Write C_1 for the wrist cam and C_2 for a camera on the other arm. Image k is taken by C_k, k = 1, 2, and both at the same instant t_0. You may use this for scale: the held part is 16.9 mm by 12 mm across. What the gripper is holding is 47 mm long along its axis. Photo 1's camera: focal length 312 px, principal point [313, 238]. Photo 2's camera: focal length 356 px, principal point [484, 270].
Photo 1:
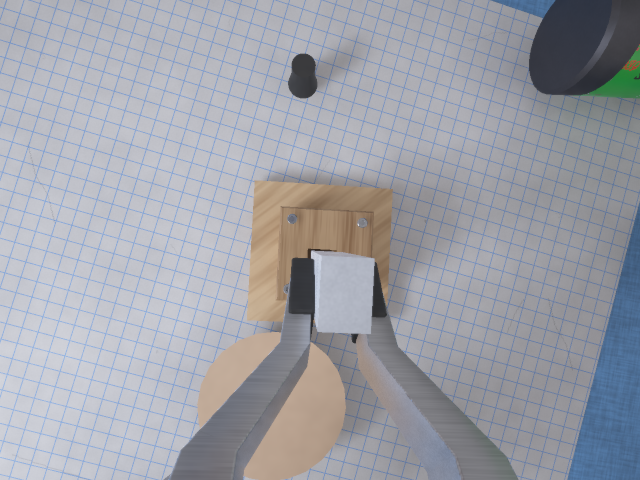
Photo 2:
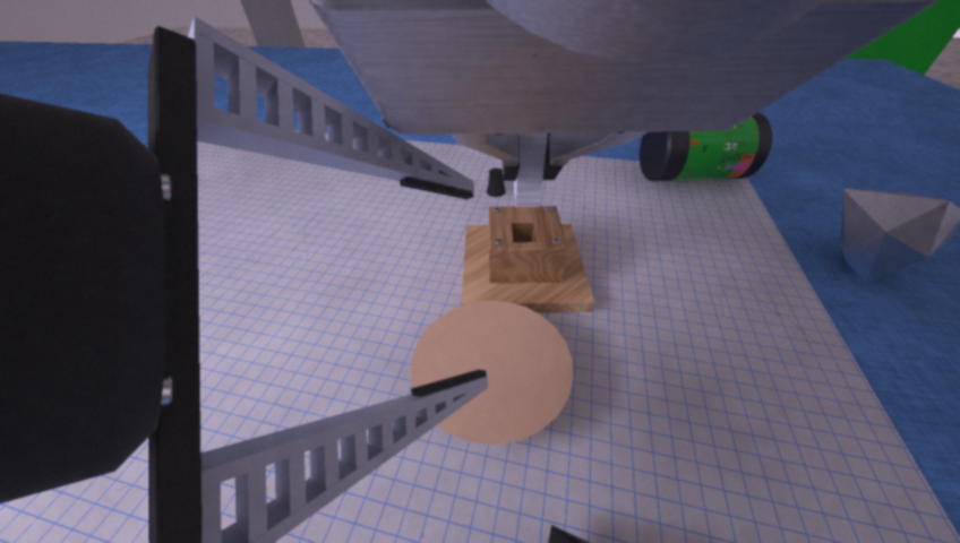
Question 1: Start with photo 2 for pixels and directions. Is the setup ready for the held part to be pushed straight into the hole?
Yes. It's lined up and straight, so push it straight in.
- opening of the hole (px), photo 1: [321, 269]
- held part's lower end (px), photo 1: [326, 273]
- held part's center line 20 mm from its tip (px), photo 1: [332, 280]
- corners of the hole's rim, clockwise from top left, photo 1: [307, 248], [336, 250], [334, 290], [305, 289]
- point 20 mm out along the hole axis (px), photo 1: [325, 273]
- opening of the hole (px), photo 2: [523, 232]
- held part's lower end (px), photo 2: [526, 197]
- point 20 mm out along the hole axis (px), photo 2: [526, 202]
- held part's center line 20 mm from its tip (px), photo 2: [529, 162]
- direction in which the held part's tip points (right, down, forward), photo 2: [0.01, 0.72, 0.69]
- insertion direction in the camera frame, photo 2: [0.01, 0.72, 0.69]
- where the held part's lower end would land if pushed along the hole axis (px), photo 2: [523, 232]
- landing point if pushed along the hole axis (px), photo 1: [321, 269]
